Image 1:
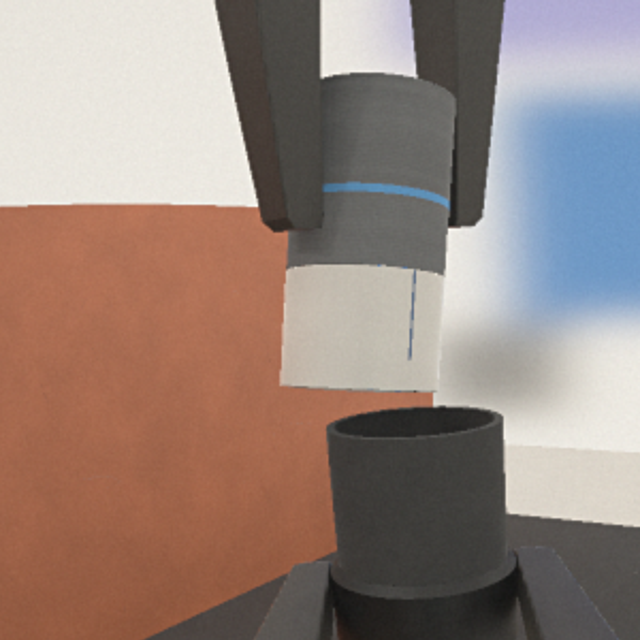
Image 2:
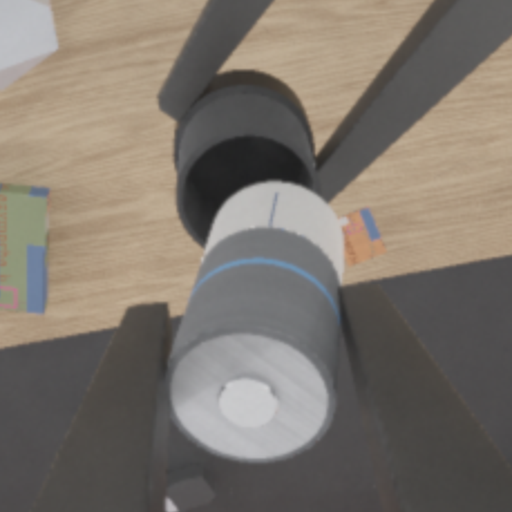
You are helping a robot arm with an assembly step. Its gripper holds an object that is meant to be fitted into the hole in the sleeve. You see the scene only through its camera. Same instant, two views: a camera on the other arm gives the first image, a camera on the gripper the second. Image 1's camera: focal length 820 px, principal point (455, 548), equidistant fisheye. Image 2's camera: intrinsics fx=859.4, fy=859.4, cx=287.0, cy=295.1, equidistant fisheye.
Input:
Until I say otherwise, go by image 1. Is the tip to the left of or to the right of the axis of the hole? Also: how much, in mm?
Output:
8.7 mm left

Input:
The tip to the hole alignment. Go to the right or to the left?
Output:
right

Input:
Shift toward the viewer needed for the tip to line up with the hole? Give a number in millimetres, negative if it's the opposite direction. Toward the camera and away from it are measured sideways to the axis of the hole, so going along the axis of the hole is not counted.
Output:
2.4

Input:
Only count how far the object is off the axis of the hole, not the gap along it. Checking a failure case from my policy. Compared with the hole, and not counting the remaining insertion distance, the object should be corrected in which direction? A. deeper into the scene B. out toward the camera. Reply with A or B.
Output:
B

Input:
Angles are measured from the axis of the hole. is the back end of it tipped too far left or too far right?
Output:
right

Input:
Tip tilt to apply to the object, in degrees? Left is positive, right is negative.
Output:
-7°

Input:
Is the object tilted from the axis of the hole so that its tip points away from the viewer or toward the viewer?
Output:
toward

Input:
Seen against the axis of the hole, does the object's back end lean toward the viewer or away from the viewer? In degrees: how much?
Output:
6° away
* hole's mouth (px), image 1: (414, 420)
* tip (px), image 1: (359, 388)
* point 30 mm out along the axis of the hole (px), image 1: (403, 237)
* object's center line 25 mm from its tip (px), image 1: (367, 238)
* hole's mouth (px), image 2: (248, 197)
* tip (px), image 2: (277, 241)
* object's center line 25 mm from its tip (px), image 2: (265, 309)
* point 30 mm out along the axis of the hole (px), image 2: (255, 270)
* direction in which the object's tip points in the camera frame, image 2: [0.08, -0.52, 0.85]
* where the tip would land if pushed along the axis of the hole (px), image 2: (275, 229)
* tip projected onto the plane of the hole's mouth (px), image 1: (361, 422)
